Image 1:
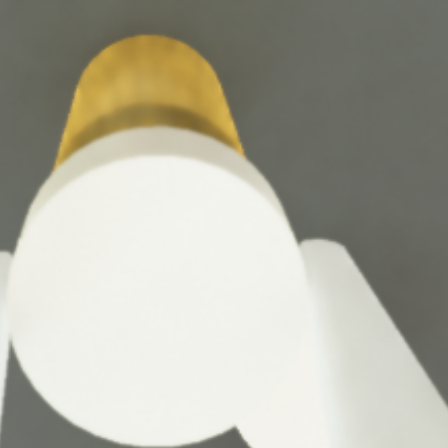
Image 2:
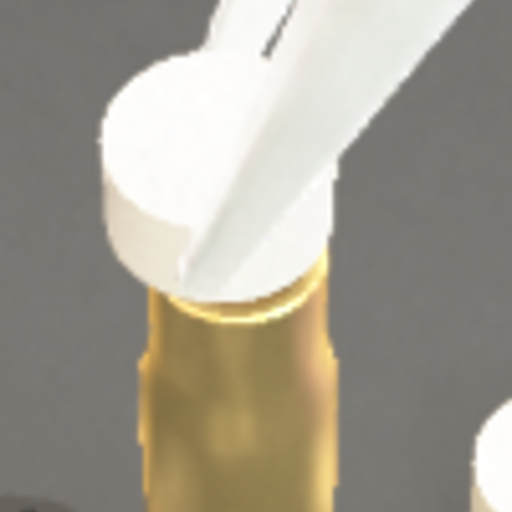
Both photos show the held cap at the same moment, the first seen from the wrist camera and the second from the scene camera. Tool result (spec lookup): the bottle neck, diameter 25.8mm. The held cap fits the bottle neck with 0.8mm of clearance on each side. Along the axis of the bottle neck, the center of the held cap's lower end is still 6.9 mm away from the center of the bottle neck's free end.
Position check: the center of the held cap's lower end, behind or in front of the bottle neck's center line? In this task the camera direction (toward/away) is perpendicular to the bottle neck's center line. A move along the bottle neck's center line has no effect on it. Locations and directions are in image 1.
In front
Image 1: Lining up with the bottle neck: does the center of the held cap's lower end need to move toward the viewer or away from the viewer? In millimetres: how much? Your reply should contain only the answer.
Away, 2.5 mm
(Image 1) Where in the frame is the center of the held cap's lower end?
(156, 260)
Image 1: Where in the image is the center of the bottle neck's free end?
(153, 264)
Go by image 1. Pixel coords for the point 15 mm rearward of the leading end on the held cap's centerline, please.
(157, 299)
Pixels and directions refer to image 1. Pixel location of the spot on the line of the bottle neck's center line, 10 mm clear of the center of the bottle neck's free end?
(153, 289)
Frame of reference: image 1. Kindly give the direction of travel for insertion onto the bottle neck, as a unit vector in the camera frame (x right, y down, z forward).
[-0.03, -0.16, 0.99]
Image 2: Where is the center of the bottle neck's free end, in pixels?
(237, 248)
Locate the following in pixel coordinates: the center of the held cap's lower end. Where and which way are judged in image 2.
(219, 214)
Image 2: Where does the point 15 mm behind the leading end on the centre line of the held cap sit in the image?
(218, 144)
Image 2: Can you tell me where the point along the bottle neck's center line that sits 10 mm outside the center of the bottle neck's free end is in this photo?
(236, 203)
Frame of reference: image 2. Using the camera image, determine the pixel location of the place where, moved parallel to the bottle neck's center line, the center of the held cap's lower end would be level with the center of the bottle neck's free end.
(219, 245)
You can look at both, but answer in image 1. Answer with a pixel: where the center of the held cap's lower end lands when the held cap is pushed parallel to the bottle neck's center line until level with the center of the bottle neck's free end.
(155, 244)
